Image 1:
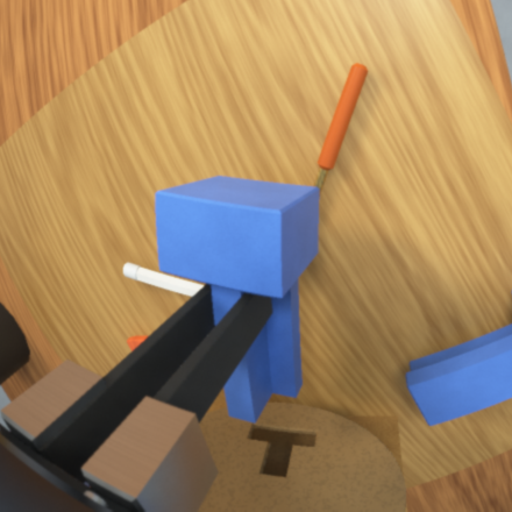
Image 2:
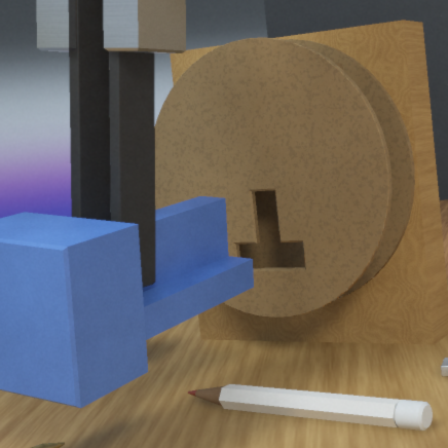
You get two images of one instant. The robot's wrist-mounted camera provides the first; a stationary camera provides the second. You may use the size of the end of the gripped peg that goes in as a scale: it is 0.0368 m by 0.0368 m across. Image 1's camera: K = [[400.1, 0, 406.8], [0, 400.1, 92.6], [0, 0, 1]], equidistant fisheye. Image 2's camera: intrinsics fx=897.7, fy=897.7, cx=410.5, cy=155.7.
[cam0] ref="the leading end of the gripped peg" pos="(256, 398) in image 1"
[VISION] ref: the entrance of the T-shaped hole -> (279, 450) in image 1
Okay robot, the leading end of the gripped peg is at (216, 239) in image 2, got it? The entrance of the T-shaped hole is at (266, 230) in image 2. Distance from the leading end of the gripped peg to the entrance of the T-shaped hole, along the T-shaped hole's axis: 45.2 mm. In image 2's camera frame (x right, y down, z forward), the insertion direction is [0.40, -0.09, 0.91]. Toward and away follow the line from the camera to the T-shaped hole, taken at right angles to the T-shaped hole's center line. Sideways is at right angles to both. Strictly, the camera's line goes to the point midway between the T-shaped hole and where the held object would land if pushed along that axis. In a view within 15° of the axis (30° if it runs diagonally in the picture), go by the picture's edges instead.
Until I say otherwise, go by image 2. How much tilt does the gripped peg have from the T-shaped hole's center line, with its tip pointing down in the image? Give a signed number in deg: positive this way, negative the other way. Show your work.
Tip at (216, 239)
50 mm back along its center line: (134, 271)
If it were straight, that would be at (136, 262)
The difference has a component of 7.8 px down in the image
At about 2.69 px/mm, that's 7.8 / 2.69 = 2.9 mm
Its tail end leans asin(2.9 / 50) = 3° that way, so its tip points up in the image
Final answer: -3

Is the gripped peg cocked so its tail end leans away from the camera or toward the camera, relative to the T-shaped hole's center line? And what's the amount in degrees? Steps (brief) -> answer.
If it were straight, the gripped peg would be seen about 37° from end-on
It's seen about 40° from end-on
Its tail end leans 40 - 37 = 3° away from the camera, so its tip points toward the camera
Final answer: Away, 3°

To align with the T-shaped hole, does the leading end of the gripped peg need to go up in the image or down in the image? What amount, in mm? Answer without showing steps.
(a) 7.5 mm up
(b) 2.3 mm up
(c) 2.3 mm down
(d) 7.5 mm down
c

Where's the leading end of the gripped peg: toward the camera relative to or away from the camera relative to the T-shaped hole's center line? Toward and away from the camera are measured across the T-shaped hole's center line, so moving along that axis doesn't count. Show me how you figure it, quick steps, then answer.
Image 2: tip at (216, 239), T-shaped hole at (266, 230)
Image 1: tip at (256, 398), T-shaped hole at (279, 450)
Let g be the gap along the axis, d the offset away from image 2's camera, and s the offset downward in image 2
s ≈ -2.3 mm
In image 2 it looks 20.7 mm out along the axis: 0.56 g + 0.83 d = 20.7
In image 1 it looks 27.5 mm out along the axis: 0.64 g - 0.09 d + 0.77 s = 27.5
Solving: g = 45.0 mm, d = -5.4 mm
Final answer: Toward

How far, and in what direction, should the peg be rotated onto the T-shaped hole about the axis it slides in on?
7 degrees counterclockwise

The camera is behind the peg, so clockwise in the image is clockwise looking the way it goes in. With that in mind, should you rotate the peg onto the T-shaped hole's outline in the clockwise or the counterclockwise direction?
Rotate it in the counterclockwise direction.

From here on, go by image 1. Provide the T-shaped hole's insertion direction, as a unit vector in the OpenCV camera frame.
[-0.03, 1.00, 0.00]

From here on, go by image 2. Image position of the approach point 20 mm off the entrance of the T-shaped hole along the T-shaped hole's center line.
(241, 237)

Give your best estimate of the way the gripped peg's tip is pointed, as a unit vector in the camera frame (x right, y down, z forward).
[0.42, -0.15, 0.89]

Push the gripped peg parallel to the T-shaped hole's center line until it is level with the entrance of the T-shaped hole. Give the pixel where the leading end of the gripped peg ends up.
(274, 222)

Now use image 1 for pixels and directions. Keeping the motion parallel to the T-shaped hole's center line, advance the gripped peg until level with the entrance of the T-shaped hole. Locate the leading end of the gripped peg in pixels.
(269, 453)

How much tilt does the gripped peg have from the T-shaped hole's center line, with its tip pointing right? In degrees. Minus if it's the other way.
-3

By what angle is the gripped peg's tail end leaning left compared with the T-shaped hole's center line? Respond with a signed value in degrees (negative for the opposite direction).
-3
